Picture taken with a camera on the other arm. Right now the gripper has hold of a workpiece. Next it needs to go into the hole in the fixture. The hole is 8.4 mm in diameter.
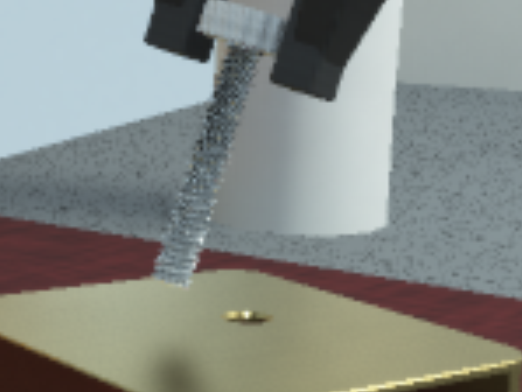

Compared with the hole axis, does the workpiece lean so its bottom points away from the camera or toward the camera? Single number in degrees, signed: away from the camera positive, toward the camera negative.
-6
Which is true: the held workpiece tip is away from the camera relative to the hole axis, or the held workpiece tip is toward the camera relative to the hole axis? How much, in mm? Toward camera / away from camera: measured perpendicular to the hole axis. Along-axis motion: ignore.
Unclear from this view: somewhere between 9.0 mm toward and 4.0 mm away. A closer look or another angle would help.
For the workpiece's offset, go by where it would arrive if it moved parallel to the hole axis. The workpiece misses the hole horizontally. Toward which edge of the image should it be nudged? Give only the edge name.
right
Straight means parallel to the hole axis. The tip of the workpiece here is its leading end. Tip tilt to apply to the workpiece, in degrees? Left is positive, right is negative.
-16°
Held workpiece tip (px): [169, 283]
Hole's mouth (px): [247, 317]
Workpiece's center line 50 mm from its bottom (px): [249, 33]
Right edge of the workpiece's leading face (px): [189, 289]
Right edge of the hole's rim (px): [268, 318]
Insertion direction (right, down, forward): [-0.05, 0.99, 0.16]
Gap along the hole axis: 7.4 mm
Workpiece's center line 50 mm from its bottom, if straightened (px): [178, 20]
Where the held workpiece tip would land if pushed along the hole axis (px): [168, 321]
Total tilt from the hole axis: 17 deg
